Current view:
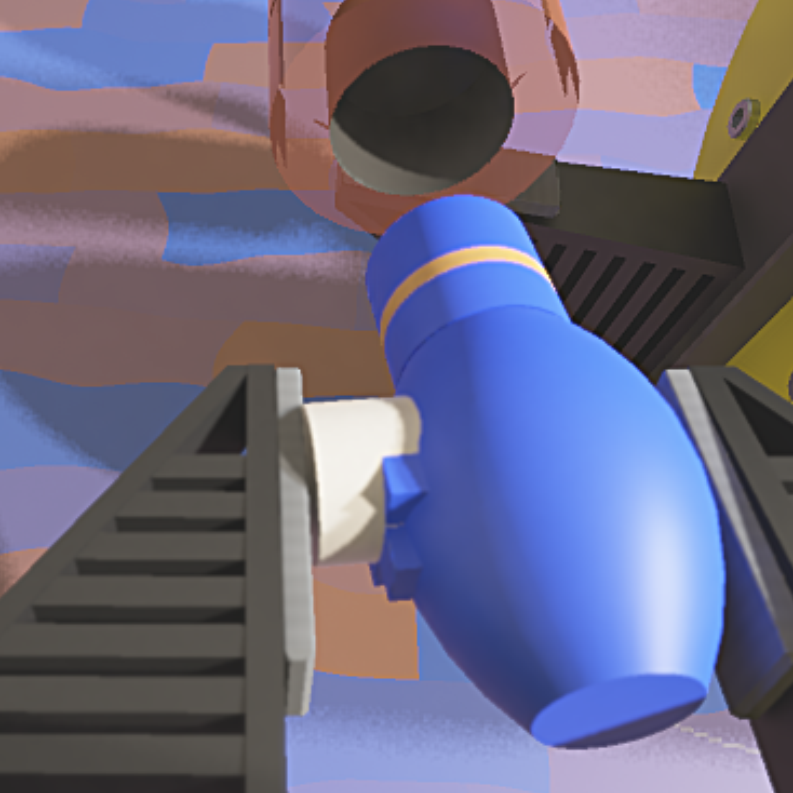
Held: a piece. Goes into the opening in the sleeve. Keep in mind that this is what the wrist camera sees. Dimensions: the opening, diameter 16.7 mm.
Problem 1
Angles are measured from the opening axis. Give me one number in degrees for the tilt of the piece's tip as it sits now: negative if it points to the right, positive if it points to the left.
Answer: +8°

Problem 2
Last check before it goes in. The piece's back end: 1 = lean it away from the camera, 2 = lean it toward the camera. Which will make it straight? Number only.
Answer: 1

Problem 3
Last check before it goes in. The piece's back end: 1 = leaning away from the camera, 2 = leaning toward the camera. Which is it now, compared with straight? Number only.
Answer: 2

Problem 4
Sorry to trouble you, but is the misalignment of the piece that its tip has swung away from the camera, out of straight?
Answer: Yes

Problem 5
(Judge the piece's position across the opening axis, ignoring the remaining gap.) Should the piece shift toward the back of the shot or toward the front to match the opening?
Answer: Toward the front
